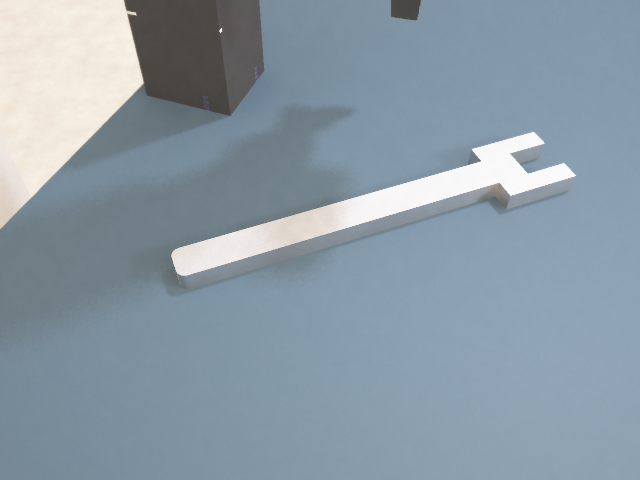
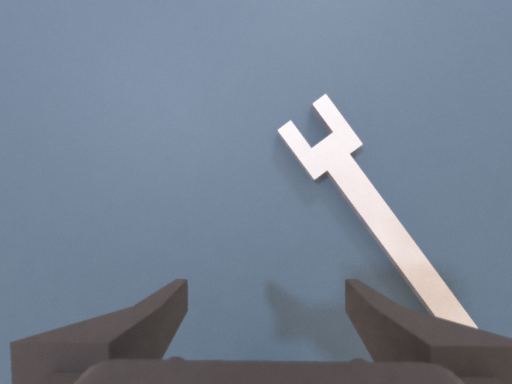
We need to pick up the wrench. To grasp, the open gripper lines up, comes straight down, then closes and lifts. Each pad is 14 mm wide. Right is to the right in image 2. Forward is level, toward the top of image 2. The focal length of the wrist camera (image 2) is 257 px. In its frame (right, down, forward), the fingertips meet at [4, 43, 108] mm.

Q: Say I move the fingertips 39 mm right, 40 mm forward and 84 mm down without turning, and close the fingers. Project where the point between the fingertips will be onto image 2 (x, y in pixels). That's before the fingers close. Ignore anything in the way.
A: [317, 191]

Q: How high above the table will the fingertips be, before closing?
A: 6 mm

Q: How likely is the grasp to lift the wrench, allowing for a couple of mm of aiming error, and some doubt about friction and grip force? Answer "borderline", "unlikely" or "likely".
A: unlikely

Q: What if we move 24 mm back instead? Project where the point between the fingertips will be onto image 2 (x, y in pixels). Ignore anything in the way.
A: [265, 349]

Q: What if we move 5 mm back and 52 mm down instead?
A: [265, 266]
